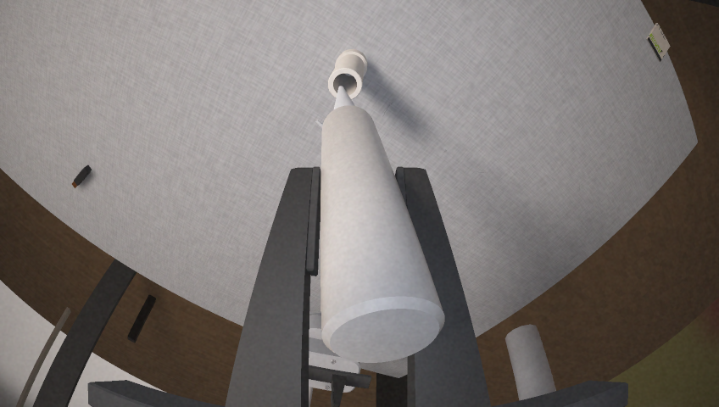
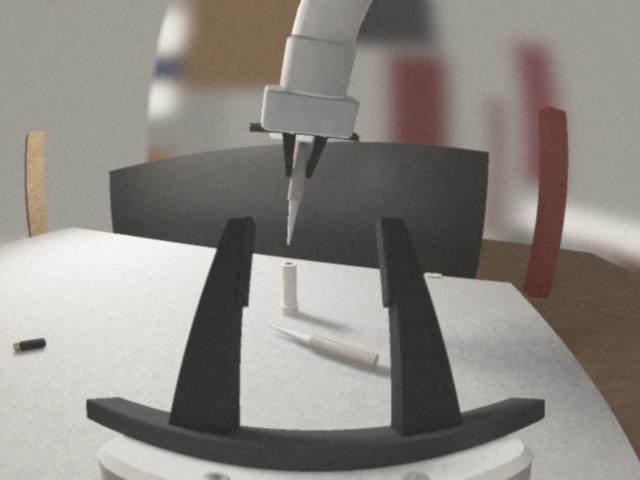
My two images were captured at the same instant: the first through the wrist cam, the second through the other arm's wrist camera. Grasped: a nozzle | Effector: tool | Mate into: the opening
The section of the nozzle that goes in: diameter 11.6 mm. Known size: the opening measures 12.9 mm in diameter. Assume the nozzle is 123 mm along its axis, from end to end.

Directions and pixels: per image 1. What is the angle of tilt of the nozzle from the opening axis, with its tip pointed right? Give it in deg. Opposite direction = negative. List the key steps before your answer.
Tip at (341, 88)
50 mm back along its center line: (347, 126)
If it were straight, that would be at (327, 127)
The difference has a component of 20.6 px right
At about 3.13 px/mm, that's 20.6 / 3.13 = 6.6 mm
Its rear end leans asin(6.6 / 50) = 8° that way, so its tip points left
Final answer: -8

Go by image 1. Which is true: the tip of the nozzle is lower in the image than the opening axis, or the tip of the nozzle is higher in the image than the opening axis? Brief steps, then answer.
Tip at (341, 88), opening at (345, 84)
Gap along the axis ≈ 22.4 mm
Pushed straight in, it lands at (344, 78)
Its miss has a component of 6.7 px up in the image
Scale that way ≈ 1.78 px/mm
Offset = 6.7 / 1.78 = 3.8 mm
Final answer: Higher

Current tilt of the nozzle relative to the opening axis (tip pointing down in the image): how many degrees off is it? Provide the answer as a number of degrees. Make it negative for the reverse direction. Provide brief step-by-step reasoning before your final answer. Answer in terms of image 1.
Tip at (341, 88)
50 mm back along its center line: (347, 126)
If it were straight, that would be at (327, 127)
The difference has a component of 0.6 px up in the image
At about 2.9 px/mm, that's 0.6 / 2.9 = 0.2 mm
Its rear end leans asin(0.2 / 50) = 0° that way
Final answer: 0
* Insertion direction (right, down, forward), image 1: [0.03, -0.59, 0.81]
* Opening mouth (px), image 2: (289, 263)
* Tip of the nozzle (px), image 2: (288, 244)
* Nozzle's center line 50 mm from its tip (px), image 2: (294, 203)
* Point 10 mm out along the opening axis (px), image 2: (289, 255)
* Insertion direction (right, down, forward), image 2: [-0.02, 0.97, 0.24]
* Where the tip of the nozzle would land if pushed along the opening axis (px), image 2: (288, 262)
